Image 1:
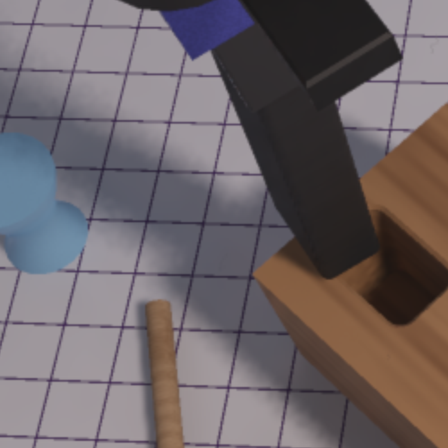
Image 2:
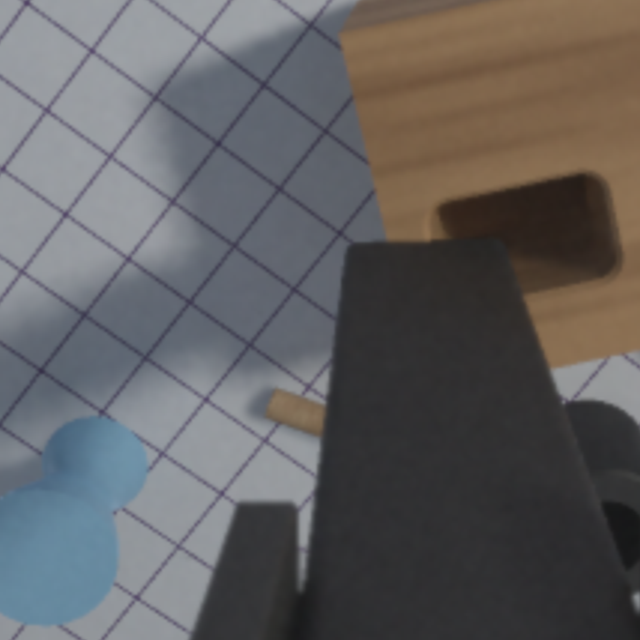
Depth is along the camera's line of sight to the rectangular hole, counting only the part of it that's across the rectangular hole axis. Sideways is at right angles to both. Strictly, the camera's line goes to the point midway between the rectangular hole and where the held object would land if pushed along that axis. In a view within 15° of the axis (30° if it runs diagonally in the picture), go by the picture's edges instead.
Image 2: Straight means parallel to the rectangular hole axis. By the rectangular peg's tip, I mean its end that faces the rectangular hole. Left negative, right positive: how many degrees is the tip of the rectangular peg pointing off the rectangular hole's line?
-3°
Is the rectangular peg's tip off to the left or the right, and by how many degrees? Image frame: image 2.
The left, 3°
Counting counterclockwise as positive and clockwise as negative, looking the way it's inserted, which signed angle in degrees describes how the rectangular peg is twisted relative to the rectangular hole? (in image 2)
-12°
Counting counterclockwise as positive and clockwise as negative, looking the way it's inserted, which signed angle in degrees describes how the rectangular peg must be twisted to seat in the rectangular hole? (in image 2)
12°
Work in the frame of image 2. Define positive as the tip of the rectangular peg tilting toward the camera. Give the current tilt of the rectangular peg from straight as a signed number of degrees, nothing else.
-2
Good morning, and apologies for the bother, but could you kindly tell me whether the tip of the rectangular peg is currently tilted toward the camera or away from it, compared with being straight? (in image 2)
Away
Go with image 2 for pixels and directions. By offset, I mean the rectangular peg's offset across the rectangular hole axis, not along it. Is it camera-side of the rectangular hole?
No.
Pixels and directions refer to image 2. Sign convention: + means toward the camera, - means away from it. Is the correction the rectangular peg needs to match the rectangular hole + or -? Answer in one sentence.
The correction is +.
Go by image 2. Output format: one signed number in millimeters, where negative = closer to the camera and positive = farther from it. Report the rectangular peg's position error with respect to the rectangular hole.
3.9
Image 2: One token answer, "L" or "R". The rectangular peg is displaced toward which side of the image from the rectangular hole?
L
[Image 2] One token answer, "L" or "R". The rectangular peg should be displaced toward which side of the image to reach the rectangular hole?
R
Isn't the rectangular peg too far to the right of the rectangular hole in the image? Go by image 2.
No
